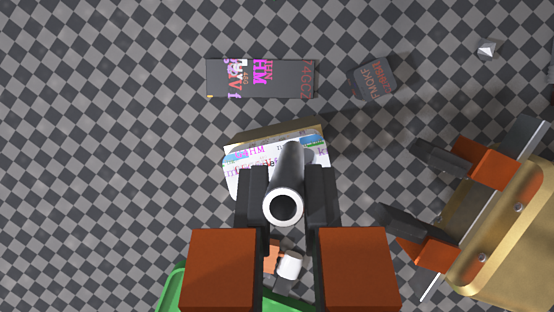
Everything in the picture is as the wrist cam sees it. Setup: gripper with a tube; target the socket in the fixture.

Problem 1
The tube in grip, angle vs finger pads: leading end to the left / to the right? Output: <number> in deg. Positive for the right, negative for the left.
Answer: 3

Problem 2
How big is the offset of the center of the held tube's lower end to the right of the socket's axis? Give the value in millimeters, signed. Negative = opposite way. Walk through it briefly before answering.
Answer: Leading end at (292, 151), socket at (305, 158)
Gap along the axis ≈ 11.4 mm
Pushed straight in, it lands at (292, 147)
Its miss has a component of 13.6 px to the left
Scale that way ≈ 1.79 px/mm
Offset = 13.6 / 1.79 = 7.6 mm
So: -7.6

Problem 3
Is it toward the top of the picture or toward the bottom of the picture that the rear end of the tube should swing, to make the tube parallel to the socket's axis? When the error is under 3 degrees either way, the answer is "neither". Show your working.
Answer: Leading end at (292, 151)
50 mm back along its center line: (288, 175)
If it were straight, that would be at (295, 177)
The difference has a component of 1.6 px toward the top of the picture
At about 2.5 px/mm, that's 1.6 / 2.5 = 0.6 mm
Its rear end leans asin(0.6 / 50) = 1° that way, so its leading end points toward the bottom of the picture
So: neither

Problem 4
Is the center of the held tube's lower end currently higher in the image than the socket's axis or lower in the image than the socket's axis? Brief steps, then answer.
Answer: Leading end at (292, 151), socket at (305, 158)
Gap along the axis ≈ 11.4 mm
Pushed straight in, it lands at (292, 147)
Its miss has a component of 11.1 px toward the top of the picture
Scale that way ≈ 1.76 px/mm
Offset = 11.1 / 1.76 = 6.3 mm
So: Higher
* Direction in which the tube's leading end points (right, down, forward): [0.08, -0.20, 0.98]
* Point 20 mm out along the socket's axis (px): (308, 167)
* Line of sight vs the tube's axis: 11 degrees
